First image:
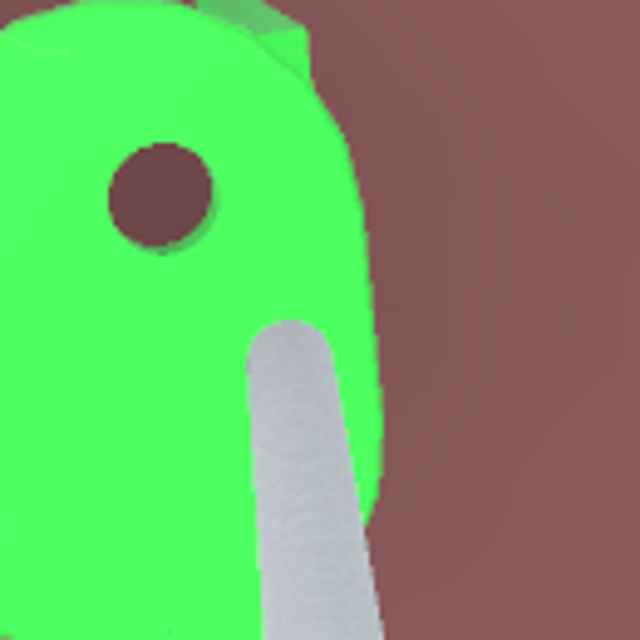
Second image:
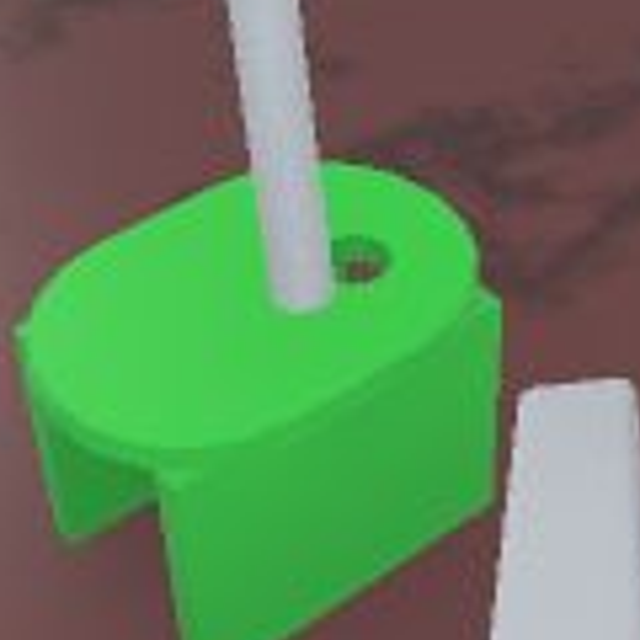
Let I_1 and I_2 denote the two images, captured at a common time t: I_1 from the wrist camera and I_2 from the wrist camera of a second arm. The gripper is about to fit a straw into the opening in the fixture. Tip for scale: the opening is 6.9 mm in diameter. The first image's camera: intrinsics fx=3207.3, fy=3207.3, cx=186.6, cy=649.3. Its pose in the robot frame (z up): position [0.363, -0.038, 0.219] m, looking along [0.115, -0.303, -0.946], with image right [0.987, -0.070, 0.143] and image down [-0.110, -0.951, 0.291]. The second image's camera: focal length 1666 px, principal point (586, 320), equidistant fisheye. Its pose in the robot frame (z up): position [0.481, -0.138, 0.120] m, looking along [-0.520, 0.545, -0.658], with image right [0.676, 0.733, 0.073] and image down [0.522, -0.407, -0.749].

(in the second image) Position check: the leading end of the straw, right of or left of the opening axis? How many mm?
Left, 4.4 mm
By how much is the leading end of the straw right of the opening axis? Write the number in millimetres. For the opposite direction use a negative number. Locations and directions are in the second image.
-4.4
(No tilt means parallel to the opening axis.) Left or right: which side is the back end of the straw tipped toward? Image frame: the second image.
Left
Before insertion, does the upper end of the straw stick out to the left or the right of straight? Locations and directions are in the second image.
left
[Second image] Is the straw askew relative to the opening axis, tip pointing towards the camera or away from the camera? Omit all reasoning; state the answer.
Towards
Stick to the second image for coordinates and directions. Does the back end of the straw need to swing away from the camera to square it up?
No
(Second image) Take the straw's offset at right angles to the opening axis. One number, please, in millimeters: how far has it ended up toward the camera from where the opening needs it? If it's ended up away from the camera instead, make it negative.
+10.7 mm
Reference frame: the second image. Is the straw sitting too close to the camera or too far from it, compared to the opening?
Too close
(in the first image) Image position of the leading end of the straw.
(289, 362)
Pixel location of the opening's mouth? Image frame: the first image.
(163, 199)
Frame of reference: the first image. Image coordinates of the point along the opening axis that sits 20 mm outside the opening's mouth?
(212, 256)
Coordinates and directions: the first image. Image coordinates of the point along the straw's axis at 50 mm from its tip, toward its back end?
(318, 601)
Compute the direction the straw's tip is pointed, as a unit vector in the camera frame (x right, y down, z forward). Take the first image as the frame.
[0.00, -0.30, 0.95]
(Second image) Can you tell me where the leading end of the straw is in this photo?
(303, 293)
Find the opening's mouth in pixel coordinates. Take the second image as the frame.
(353, 259)
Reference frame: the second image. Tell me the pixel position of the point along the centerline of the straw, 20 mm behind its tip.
(273, 77)
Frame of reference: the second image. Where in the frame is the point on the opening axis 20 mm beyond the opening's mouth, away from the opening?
(350, 71)
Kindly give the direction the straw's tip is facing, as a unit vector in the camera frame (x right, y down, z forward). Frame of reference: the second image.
[0.03, 0.82, 0.58]
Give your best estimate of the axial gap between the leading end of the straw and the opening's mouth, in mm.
5.4 mm
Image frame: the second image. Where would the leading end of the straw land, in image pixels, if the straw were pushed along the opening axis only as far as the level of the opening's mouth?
(306, 341)
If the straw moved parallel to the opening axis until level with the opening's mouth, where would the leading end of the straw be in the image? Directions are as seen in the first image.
(274, 344)
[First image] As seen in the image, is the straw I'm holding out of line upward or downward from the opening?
downward
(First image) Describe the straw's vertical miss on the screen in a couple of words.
Too far down
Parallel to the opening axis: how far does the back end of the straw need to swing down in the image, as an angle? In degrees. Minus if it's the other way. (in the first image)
-1
